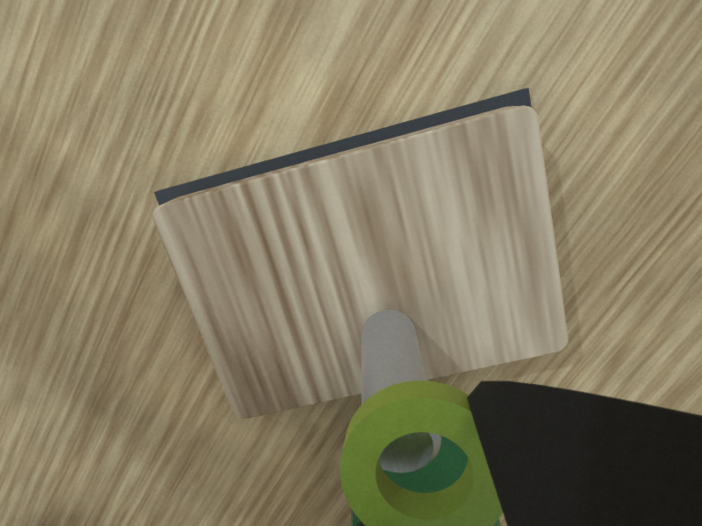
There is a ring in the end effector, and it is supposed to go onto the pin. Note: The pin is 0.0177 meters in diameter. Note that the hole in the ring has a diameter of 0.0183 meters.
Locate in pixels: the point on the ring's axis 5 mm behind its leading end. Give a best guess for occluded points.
(423, 469)

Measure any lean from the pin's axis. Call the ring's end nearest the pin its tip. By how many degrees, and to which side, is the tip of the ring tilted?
4° to the right

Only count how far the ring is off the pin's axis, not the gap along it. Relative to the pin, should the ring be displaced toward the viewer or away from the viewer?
Away from the viewer

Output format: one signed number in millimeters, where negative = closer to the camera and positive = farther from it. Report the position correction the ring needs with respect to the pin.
2.7

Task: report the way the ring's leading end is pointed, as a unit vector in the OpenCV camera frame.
[0.12, -0.17, 0.98]

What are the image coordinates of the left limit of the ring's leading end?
(345, 458)

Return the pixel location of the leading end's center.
(422, 453)

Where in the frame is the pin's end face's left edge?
(370, 451)

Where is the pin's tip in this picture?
(401, 447)

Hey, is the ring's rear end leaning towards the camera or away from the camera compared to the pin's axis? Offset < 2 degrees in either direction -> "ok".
Towards

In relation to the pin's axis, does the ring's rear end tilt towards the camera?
Yes

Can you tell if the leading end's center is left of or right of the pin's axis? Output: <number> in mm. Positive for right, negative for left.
4.1

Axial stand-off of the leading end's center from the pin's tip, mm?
5.2 mm

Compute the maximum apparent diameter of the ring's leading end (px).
159

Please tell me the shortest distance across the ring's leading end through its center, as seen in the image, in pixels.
140

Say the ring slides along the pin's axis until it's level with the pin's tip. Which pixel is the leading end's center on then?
(419, 435)
